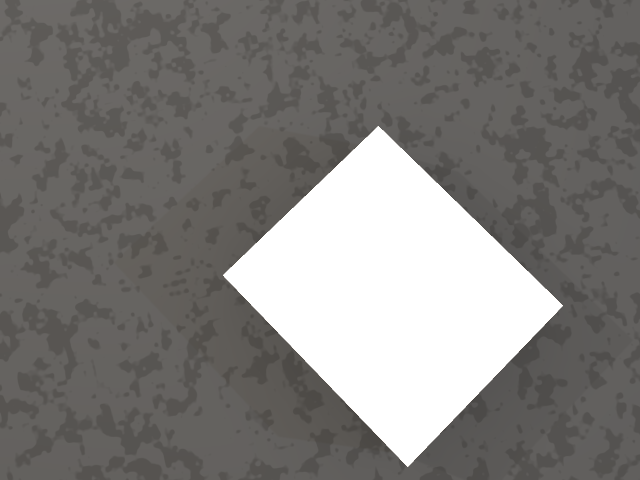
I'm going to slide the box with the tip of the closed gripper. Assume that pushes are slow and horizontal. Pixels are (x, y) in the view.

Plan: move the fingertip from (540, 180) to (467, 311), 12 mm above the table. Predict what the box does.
It slides, and turns clockwise by about 25° (seen from above).
